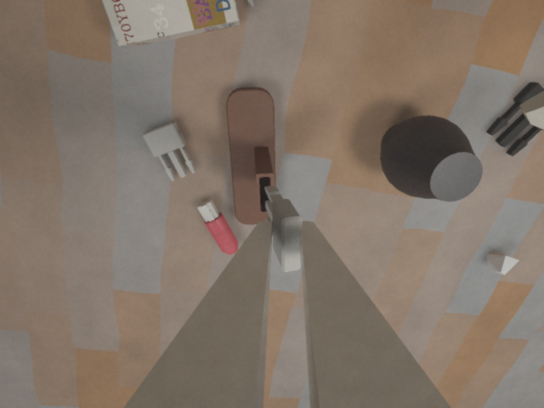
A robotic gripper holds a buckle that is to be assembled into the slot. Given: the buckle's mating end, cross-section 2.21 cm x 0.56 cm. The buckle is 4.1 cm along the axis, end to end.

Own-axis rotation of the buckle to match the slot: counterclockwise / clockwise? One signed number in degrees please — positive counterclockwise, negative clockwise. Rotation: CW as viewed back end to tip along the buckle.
0
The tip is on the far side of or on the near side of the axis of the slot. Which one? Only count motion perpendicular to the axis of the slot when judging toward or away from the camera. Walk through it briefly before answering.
Tip at [270, 203], slot at [265, 194]
Gap along the axis ≈ 27.7 mm
Pushed straight in, it lands at [267, 183]
Its miss has a component of 11.2 px to the near side
Scale that way ≈ 1.52 px/mm
Offset = 11.2 / 1.52 = 7.4 mm
=> Near side
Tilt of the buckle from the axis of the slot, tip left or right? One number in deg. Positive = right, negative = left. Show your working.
Tip at [270, 203]
30 mm back along its center line: [285, 232]
If it were straight, that would be at [275, 234]
The difference has a component of 10.4 px right
At about 2.3 px/mm, that's 10.4 / 2.3 = 4.5 mm
Its back end leans asin(4.5 / 30) = 9° that way, so its tip points left
=> -9
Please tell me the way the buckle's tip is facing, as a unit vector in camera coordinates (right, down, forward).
[-0.23, -0.40, 0.89]
